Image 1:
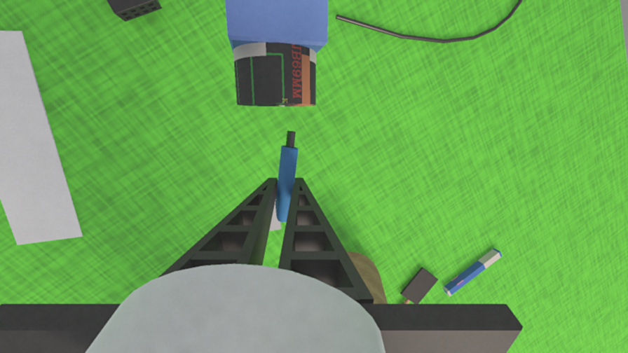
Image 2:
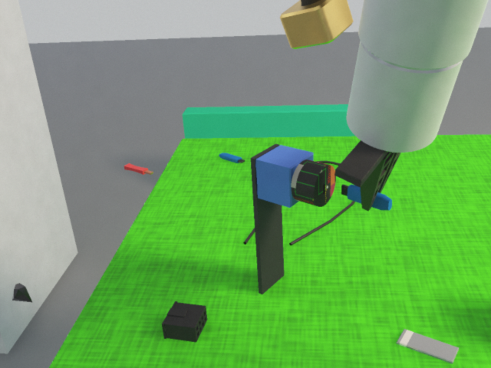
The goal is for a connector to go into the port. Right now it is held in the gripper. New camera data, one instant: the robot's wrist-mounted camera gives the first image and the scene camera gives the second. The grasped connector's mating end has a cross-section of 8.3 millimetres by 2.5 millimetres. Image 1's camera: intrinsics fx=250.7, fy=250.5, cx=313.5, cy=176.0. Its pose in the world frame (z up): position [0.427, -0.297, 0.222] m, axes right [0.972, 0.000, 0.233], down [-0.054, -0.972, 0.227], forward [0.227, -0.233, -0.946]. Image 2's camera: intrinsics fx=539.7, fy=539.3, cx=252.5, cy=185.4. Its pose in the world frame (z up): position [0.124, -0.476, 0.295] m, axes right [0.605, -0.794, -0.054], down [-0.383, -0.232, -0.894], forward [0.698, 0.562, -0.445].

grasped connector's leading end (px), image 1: (291, 131)
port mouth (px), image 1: (272, 105)
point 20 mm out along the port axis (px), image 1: (274, 152)
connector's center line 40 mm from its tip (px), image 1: (282, 216)
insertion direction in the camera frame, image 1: [0.00, -0.97, -0.23]
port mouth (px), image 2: (323, 189)
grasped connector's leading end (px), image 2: (342, 189)
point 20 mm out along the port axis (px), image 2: (347, 195)
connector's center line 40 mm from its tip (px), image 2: (388, 204)
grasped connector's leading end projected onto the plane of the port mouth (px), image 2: (329, 185)
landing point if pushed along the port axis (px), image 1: (290, 105)
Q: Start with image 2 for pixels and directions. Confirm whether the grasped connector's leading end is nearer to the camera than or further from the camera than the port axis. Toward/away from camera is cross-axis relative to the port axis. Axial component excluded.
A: further
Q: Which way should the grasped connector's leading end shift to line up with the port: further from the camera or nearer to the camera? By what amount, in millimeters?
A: nearer, 7 mm
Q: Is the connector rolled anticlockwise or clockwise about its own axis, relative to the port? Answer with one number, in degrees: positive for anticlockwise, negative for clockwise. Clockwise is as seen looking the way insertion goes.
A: -4
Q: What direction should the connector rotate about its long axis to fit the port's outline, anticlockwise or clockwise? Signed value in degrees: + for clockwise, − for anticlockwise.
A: -4
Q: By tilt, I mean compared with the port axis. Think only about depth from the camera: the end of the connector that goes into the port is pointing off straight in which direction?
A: Away from the camera
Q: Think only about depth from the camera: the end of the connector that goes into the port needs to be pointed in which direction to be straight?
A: Toward the camera
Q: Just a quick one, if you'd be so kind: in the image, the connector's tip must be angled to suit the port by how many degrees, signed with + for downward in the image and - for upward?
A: +3°
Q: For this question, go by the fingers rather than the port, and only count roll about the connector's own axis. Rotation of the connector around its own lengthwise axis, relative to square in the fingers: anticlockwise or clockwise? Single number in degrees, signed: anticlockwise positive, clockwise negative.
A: -18
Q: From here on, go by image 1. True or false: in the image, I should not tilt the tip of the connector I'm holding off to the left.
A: False
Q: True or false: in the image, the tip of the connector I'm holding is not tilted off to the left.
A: True
